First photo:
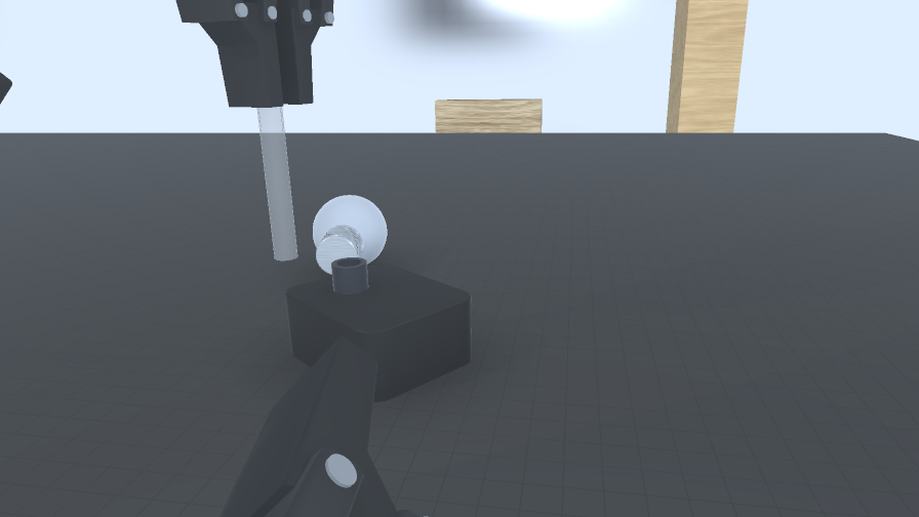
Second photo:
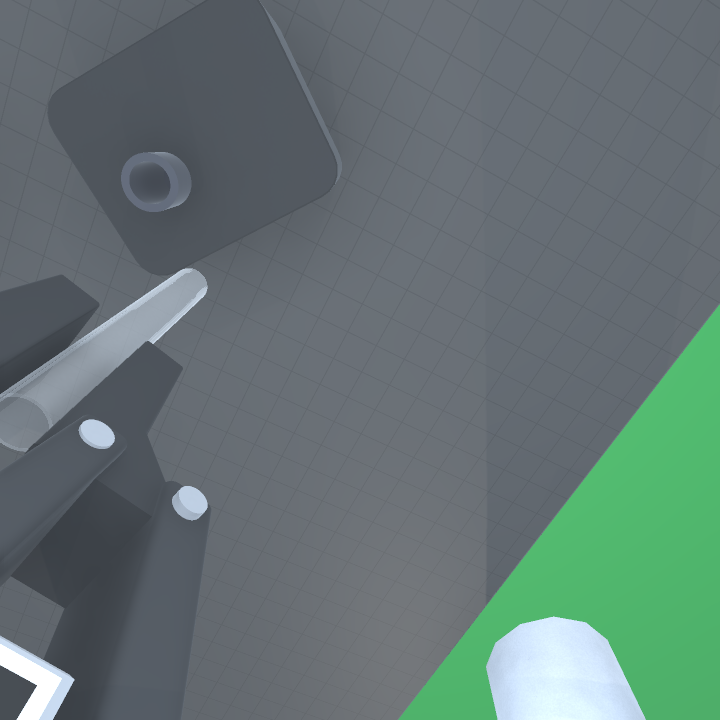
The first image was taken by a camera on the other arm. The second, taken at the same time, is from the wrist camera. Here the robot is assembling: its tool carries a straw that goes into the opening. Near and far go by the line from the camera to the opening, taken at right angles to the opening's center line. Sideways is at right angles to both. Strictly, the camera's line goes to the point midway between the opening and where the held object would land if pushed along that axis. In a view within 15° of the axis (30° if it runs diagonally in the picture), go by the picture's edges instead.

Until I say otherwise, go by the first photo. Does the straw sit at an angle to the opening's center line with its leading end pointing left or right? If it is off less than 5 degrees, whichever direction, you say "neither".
neither
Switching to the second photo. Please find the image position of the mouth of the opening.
(149, 183)
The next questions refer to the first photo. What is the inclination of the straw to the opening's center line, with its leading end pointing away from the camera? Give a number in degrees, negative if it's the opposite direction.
0
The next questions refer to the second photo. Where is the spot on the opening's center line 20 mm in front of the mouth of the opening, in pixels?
(121, 188)
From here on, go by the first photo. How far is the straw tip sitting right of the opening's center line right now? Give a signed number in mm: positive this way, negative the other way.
-27.6
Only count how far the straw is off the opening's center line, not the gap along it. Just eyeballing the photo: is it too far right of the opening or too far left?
It's too far left.
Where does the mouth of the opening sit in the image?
(349, 262)
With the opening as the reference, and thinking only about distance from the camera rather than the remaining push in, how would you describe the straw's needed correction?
Further from the camera
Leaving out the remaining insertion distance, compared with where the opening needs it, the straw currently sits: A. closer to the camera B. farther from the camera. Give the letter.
A
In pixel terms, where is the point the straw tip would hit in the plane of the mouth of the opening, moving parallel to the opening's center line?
(288, 276)
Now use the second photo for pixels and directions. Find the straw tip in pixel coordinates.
(190, 284)
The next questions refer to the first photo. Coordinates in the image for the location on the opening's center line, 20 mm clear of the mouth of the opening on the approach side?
(345, 221)
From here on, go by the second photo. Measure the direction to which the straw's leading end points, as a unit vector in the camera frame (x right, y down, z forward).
[0.00, -0.37, 0.93]
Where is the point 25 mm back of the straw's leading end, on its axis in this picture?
(161, 308)
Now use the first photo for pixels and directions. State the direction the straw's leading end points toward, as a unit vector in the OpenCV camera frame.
[0.02, 0.95, 0.31]
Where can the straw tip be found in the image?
(286, 257)
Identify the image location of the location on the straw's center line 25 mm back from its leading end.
(280, 201)
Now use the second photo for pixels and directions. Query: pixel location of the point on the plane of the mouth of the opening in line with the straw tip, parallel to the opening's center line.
(199, 277)
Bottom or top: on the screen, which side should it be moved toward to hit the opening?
top
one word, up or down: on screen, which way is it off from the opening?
down
